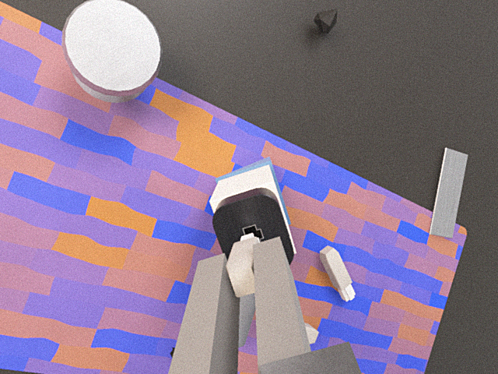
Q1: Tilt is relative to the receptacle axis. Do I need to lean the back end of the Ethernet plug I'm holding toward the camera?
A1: No.
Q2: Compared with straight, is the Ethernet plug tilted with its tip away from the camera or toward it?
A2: It's tilted with its tip away from the camera.
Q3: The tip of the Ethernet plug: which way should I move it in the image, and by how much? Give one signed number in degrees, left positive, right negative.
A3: 2°
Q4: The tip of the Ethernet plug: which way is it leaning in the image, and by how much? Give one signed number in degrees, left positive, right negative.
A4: -2°
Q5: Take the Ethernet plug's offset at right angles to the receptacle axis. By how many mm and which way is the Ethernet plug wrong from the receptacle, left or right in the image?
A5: 1.0 mm left
